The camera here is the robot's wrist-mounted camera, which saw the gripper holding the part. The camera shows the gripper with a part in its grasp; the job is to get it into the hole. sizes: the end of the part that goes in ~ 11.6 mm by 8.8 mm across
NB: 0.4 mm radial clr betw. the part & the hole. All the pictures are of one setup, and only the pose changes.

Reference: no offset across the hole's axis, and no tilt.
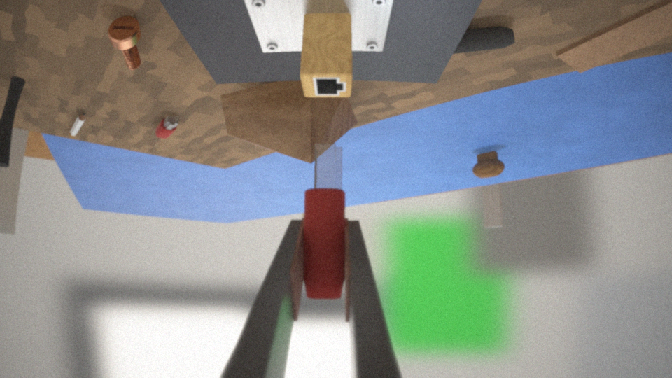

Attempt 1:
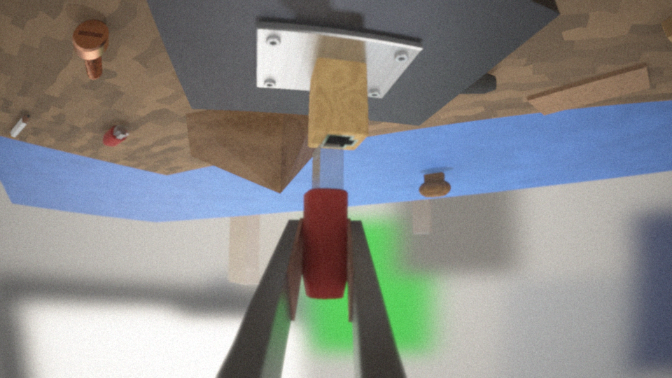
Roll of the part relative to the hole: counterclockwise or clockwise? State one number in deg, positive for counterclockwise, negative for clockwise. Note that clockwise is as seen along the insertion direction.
-5
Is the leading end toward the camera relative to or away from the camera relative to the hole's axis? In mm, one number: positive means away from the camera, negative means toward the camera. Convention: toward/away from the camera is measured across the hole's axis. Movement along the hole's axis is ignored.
-0.3
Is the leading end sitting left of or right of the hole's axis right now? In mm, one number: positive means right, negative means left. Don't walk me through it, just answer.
-3.6
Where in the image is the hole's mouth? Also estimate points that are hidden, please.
[336, 141]

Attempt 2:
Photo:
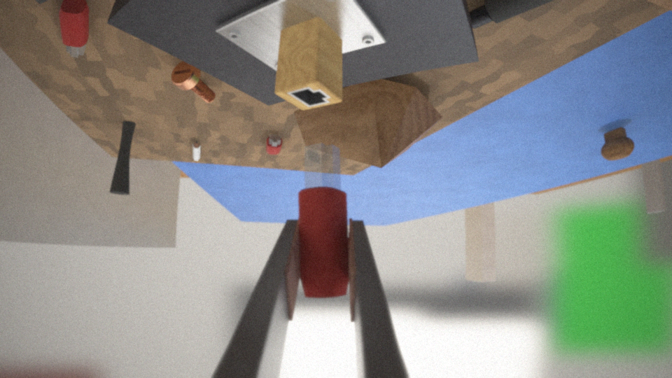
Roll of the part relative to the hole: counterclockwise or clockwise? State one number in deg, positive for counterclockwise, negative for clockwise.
1
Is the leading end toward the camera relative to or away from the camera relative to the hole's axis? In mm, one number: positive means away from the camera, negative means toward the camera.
1.6
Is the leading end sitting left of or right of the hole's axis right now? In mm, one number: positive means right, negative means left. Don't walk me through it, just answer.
5.0
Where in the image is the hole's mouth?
[308, 97]

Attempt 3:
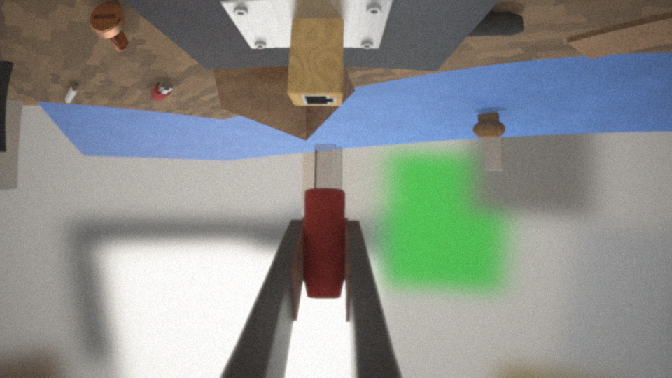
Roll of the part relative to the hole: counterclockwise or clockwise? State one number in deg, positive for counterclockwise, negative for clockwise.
0
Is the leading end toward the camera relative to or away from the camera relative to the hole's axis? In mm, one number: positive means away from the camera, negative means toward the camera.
0.1
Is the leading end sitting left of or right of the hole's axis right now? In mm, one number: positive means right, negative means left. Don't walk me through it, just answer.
3.7
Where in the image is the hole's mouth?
[316, 100]

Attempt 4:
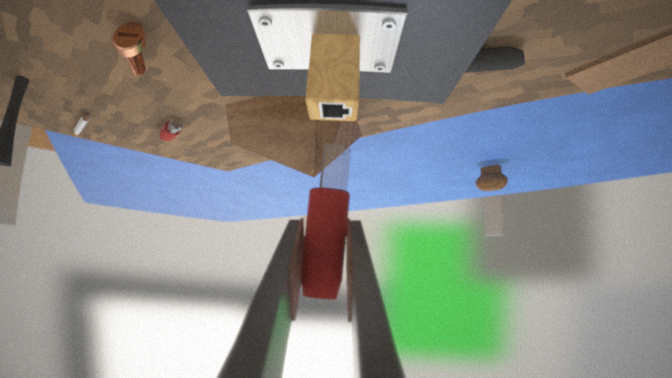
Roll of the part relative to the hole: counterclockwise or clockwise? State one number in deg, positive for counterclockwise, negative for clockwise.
0
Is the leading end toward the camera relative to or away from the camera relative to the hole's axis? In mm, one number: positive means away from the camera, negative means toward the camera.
-0.8
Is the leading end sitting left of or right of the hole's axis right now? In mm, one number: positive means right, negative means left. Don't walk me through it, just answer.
1.3
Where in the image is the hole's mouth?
[332, 111]

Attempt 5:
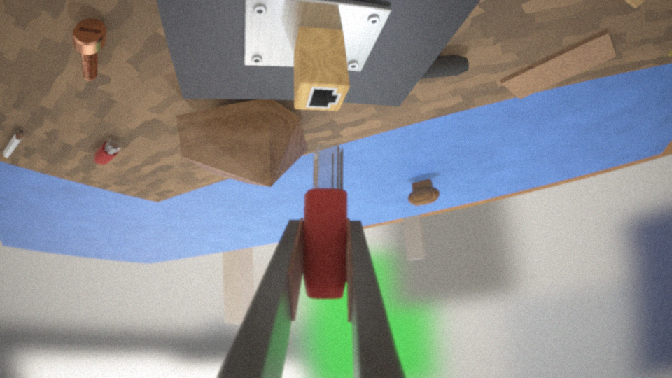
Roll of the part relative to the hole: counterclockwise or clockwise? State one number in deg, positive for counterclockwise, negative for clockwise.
0
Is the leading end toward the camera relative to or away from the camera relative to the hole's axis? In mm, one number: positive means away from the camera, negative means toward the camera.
-1.7
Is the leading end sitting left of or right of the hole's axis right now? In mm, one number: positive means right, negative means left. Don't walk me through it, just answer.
0.6
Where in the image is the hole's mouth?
[321, 98]

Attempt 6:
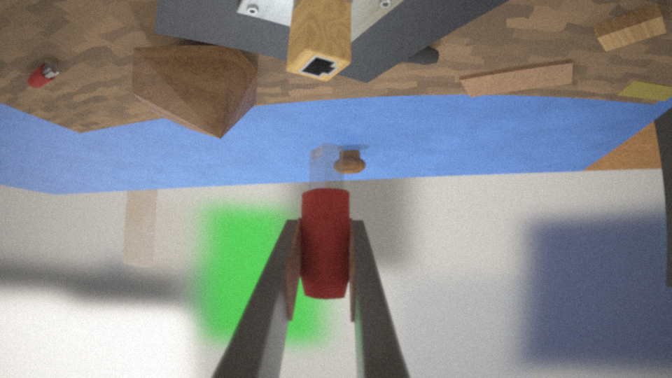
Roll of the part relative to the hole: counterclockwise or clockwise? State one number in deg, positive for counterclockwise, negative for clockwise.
0
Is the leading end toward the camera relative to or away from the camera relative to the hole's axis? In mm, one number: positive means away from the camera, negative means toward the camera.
2.3
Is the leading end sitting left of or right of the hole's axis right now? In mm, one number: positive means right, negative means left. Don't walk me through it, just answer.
4.0
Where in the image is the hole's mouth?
[317, 66]

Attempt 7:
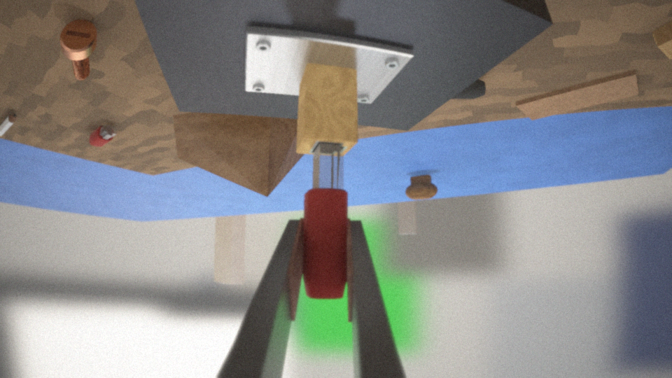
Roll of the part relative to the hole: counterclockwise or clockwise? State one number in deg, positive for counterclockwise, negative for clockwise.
0
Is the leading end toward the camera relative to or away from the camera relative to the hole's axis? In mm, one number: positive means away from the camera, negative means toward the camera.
-0.2
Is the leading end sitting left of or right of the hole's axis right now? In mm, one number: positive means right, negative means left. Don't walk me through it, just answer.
0.2
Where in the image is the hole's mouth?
[325, 148]
